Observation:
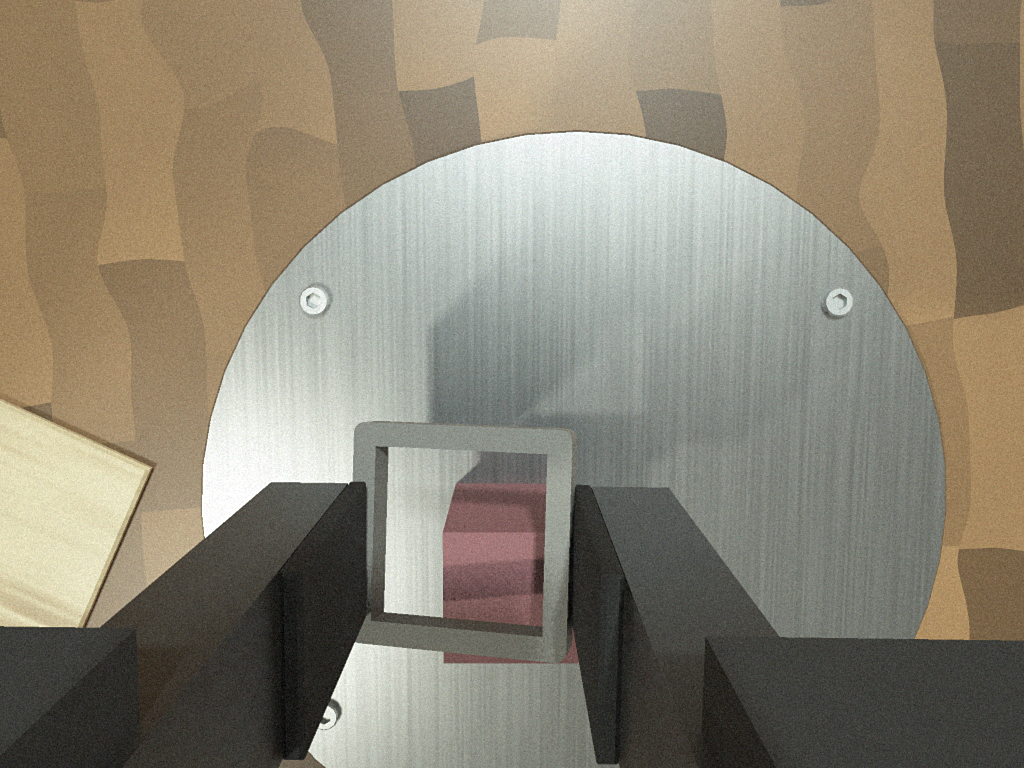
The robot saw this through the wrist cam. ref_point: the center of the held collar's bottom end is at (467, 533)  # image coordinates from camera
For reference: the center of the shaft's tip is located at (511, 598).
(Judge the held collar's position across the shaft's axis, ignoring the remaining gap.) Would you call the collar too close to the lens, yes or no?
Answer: Yes
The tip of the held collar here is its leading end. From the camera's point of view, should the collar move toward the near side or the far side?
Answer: Toward the far side.
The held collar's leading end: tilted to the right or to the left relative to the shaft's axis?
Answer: right
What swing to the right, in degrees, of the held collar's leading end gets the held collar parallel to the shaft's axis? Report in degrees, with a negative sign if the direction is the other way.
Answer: -13.8
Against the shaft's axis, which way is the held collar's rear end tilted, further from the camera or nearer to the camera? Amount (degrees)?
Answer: nearer, 5.9°
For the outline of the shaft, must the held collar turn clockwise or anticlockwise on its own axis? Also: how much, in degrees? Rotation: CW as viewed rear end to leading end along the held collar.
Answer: anticlockwise, 0.7°
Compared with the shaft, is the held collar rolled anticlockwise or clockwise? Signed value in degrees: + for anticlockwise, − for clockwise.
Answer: -0.7
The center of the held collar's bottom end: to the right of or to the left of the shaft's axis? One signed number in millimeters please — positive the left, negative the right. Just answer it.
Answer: +6.7
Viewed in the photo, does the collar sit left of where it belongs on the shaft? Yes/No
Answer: Yes
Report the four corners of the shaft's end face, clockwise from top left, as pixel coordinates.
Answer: (442, 532), (579, 532), (578, 663), (443, 663)
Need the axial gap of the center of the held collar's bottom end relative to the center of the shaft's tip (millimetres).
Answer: 6.4 mm
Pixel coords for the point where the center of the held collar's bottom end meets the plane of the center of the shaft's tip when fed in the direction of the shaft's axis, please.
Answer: (469, 520)
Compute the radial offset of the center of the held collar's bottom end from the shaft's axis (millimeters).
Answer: 12.9 mm
